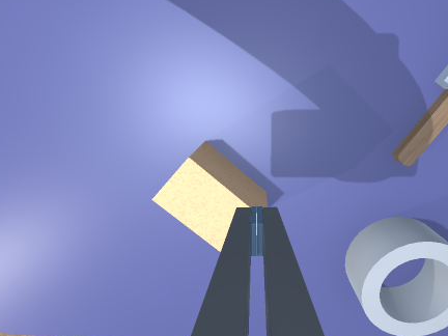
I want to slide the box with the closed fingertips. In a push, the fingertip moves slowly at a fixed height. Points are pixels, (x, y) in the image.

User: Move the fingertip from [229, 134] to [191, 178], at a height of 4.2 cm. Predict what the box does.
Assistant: It slides, and turns counterclockwise by about 35° (seen from above).
